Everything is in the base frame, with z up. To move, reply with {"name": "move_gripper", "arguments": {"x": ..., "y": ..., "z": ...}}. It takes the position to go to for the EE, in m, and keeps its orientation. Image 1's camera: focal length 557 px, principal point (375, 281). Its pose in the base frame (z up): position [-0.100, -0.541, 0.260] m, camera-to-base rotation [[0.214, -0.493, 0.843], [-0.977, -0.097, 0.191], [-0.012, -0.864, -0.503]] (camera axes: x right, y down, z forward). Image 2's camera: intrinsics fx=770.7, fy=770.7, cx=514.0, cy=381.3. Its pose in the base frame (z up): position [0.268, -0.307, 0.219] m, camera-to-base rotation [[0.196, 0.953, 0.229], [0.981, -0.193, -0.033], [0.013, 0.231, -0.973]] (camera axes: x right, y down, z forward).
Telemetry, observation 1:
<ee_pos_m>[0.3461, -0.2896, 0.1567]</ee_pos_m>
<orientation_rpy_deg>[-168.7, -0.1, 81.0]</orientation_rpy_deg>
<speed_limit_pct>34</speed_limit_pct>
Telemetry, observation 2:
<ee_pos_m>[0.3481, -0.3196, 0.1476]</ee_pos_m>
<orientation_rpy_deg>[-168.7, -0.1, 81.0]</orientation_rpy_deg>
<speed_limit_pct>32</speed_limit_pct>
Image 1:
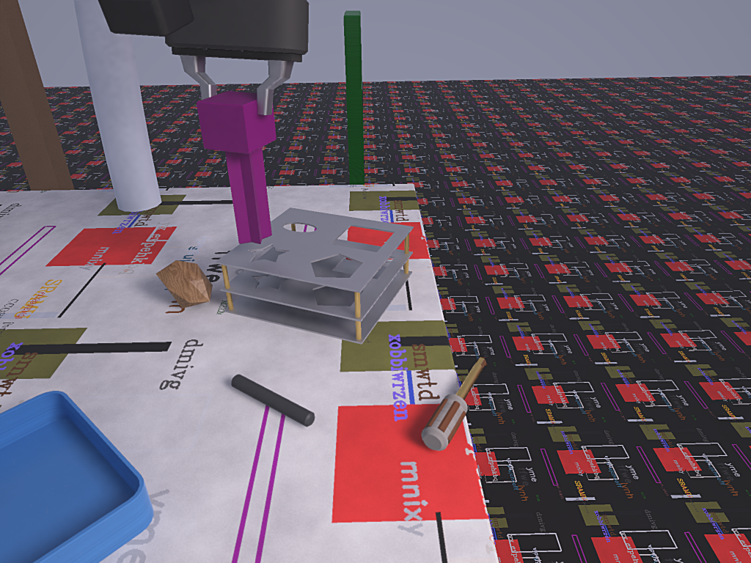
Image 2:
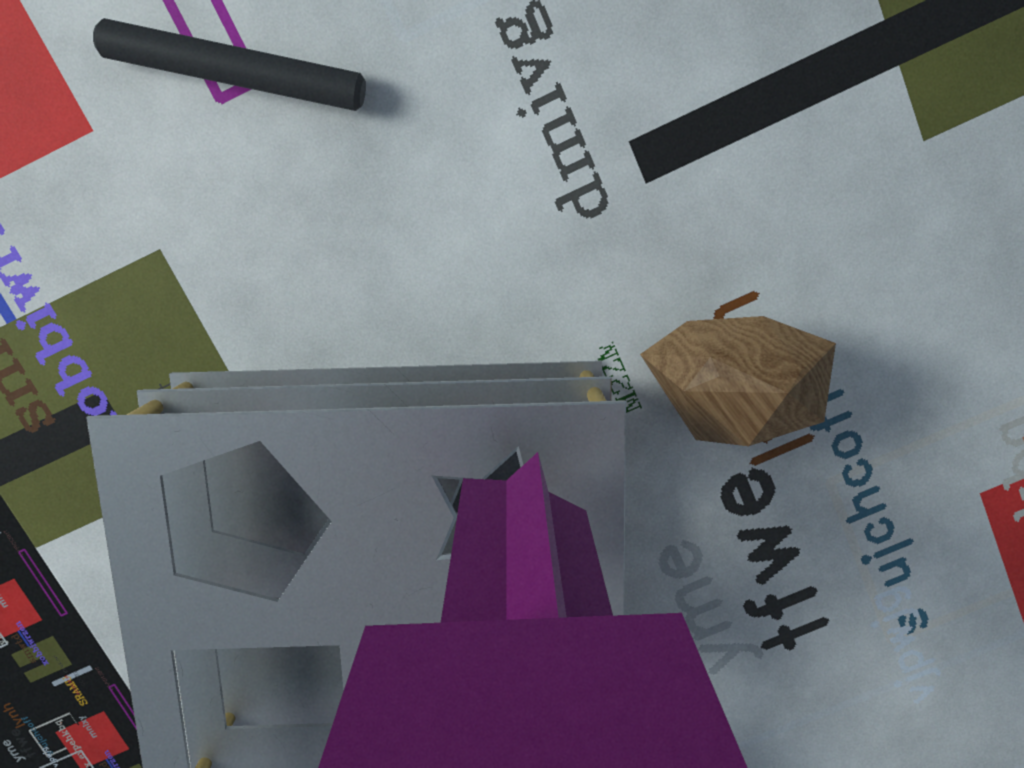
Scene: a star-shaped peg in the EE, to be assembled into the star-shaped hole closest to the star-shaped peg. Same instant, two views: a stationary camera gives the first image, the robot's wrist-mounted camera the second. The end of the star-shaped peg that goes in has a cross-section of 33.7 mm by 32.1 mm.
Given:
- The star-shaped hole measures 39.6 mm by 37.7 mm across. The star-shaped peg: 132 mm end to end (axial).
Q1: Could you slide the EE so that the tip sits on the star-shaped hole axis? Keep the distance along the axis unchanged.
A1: {"name": "move_gripper", "arguments": {"x": 0.3567, "y": -0.3278, "z": 0.1476}}

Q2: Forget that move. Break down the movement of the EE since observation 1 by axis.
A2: [0.0020, -0.0300, -0.0091]
